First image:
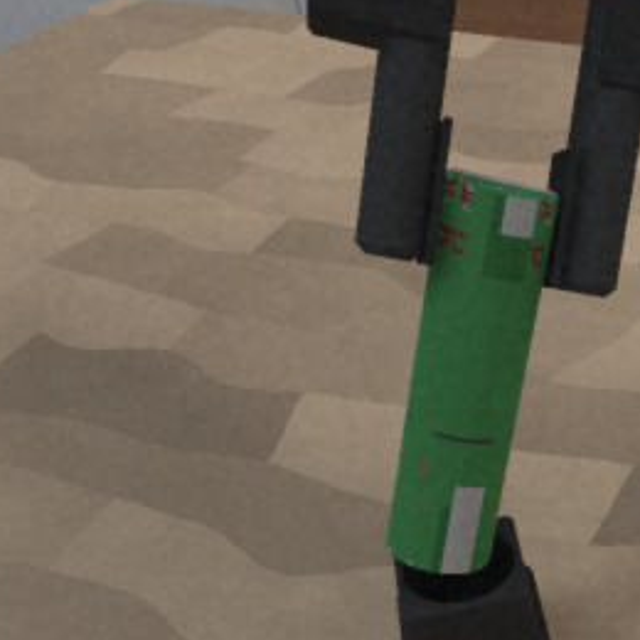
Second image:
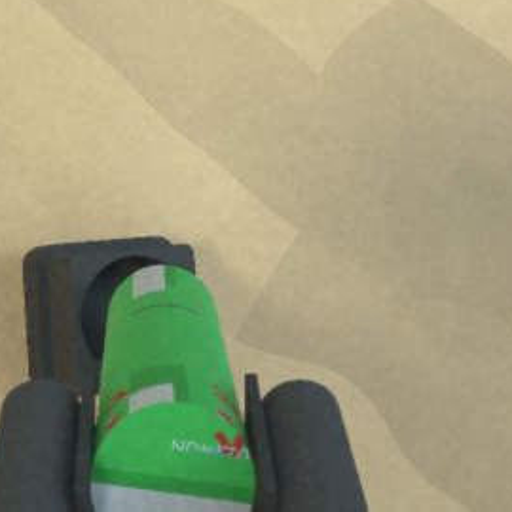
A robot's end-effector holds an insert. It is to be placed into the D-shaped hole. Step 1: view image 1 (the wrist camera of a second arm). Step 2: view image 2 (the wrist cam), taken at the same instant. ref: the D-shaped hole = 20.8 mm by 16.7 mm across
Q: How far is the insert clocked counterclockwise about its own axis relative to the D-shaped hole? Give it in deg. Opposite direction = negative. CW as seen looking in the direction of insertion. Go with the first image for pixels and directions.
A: -10
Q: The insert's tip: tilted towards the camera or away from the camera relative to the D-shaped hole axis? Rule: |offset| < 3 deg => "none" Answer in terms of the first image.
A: towards
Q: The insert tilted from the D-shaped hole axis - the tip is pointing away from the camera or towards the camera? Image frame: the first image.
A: towards
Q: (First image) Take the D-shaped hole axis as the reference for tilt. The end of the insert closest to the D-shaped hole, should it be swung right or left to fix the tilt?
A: It should be swung right.
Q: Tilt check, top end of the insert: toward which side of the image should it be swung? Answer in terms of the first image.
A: Left
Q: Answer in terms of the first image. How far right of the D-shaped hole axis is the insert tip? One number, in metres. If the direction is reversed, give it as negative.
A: -0.0030
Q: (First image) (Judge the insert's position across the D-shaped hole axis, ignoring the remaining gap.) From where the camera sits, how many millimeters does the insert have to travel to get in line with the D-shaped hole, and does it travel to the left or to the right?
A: 3.0 mm, to the right
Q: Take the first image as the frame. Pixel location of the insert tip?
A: [438, 549]
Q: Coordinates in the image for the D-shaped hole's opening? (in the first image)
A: [458, 564]
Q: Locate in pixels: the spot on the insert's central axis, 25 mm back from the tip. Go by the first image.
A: [460, 422]
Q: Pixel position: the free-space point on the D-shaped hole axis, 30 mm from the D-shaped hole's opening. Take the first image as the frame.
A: [428, 433]
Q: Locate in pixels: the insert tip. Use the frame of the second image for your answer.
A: [162, 319]
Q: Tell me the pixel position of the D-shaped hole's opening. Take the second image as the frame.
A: [138, 316]
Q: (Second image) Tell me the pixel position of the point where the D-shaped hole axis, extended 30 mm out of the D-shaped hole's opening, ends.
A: [204, 320]
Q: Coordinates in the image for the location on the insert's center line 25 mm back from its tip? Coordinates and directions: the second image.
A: [165, 366]
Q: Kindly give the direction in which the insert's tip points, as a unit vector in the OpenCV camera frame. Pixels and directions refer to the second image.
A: [0.00, -0.01, 1.00]
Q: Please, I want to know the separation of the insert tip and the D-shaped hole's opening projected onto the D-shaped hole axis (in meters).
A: 0.0039 m
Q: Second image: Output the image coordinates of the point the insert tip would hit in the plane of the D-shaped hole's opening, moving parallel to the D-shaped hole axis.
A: [154, 319]
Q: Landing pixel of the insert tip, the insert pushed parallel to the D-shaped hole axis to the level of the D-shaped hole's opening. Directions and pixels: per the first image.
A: [442, 564]
